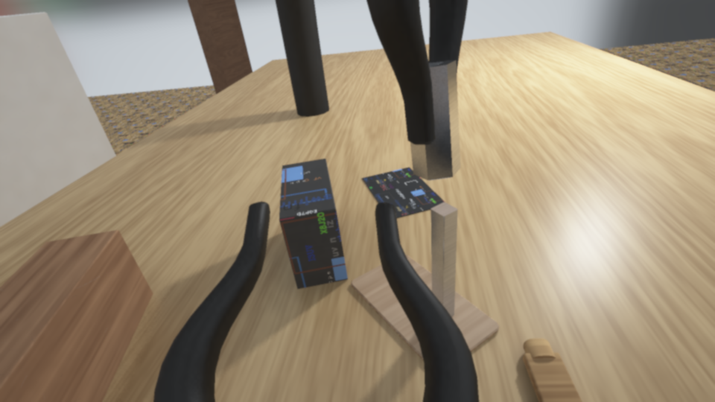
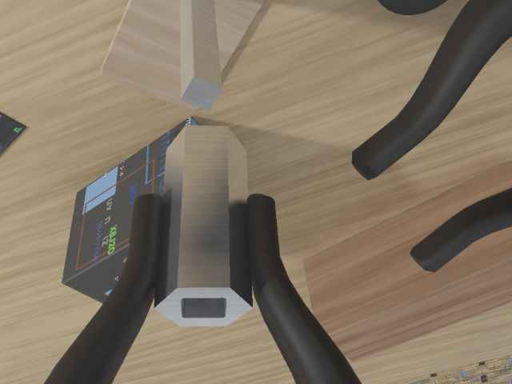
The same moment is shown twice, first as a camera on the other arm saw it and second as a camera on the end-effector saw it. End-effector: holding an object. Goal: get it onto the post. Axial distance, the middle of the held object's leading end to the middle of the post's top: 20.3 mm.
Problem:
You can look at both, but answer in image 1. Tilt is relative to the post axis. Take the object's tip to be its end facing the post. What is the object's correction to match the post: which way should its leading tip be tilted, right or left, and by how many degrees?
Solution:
Left, 3.7 degrees
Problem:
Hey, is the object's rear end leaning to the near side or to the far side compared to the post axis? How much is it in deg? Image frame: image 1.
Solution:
4.4 degrees to the far side
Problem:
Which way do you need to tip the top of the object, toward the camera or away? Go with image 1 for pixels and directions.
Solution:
toward
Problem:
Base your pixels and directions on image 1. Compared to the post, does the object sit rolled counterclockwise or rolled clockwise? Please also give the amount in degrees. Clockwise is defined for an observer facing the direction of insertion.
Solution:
25.7 degrees counterclockwise
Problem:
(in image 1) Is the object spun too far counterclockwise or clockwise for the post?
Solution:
Counterclockwise
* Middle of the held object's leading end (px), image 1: [436, 171]
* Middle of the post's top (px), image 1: [444, 209]
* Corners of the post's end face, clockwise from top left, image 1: [430, 208], [444, 201], [458, 209], [444, 216]
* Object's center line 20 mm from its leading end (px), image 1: [433, 129]
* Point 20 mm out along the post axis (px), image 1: [444, 172]
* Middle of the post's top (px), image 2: [201, 94]
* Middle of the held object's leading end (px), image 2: [206, 149]
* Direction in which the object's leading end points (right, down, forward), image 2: [-0.04, -0.79, 0.62]
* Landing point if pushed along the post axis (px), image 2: [204, 103]
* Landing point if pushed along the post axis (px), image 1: [436, 208]
